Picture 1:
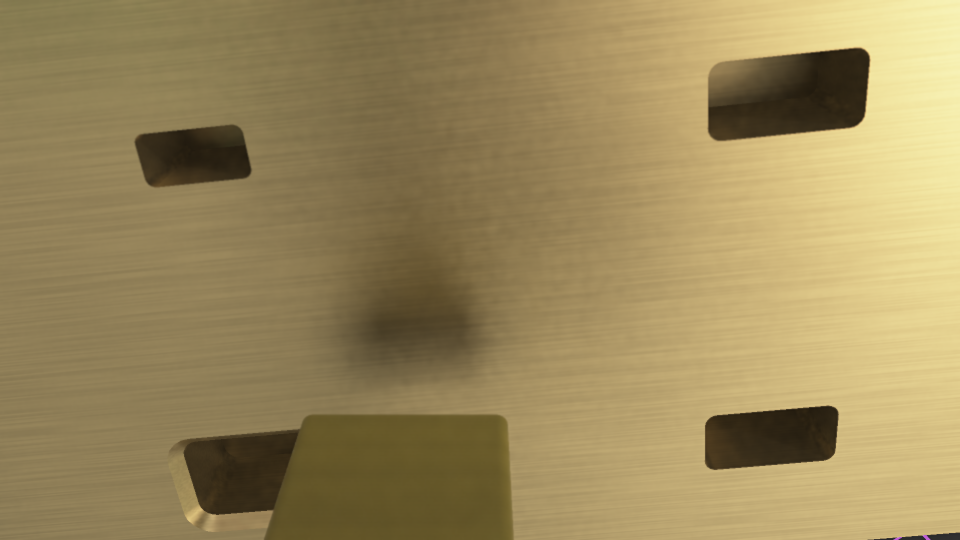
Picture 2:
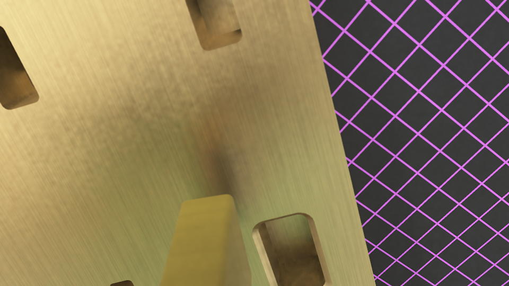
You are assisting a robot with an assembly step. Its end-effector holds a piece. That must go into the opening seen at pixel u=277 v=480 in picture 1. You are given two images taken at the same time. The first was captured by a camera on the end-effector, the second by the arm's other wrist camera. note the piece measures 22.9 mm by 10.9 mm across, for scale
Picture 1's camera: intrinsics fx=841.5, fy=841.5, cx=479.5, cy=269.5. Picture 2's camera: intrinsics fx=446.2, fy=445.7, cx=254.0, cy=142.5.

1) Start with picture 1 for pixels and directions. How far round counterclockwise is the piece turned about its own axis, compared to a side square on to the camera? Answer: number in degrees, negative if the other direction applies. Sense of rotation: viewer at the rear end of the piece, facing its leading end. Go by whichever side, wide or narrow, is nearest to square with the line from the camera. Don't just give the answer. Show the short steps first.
Across its leading end, its midline runs from [305, 452] to [507, 452]
Square to the camera, that would run from [305, 441] to [506, 464]
So it's rolled about 8° counterclockwise
Final answer: +8
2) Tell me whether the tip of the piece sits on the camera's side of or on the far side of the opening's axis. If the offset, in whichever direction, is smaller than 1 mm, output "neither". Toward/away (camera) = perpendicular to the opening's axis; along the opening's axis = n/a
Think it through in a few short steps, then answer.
Picture 1: leading end at [406, 452], opening at [277, 480]
Picture 2: leading end at [218, 241], opening at [293, 260]
Let g be the gap along the axis, d the offset away from picture 1's camera, and s the offset to the right in picture 1
s ≈ 14.6 mm
In picture 1 it looks -6.8 mm out along the axis: 0.65 g + 0.75 d - 0.07 s = -6.8
In picture 2 it looks -15.5 mm across the axis (right is positive): 0.98 d + 0.21 s = -15.5
Solving: g = 13.0 mm, d = -18.9 mm
Final answer: Camera's side
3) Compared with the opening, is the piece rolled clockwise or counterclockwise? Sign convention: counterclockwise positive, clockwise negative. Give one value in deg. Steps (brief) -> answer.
Across its leading end, its midline runs from [305, 452] to [507, 452]
Matched to the opening, that would run from [307, 461] to [506, 444]
So it's rolled about 6° clockwise
Final answer: -6
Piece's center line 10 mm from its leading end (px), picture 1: [398, 512]
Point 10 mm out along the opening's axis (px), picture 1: [259, 532]
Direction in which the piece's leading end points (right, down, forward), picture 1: [0.00, -0.42, 0.91]
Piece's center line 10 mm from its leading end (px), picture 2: [214, 273]
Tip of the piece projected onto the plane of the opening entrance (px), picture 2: [222, 207]
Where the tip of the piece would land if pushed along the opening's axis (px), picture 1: [414, 389]
